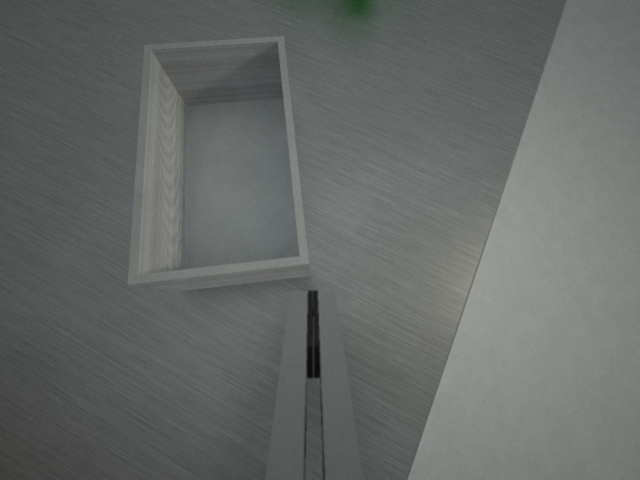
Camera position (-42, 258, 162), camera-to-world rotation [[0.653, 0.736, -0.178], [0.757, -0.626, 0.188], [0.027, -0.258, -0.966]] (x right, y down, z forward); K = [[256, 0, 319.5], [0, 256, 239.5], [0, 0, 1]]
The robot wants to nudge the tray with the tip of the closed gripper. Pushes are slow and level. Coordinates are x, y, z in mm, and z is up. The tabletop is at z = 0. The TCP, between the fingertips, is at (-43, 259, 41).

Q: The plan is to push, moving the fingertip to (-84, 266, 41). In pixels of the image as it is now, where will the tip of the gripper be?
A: (269, 230)

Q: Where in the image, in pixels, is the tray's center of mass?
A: (233, 170)

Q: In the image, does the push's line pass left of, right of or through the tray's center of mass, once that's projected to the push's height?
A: Through it

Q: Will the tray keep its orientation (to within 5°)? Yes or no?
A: Yes

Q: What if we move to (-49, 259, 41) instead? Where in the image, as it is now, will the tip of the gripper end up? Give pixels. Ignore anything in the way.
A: (305, 295)

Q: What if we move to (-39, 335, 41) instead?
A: (431, 211)

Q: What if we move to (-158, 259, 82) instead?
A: (119, 70)
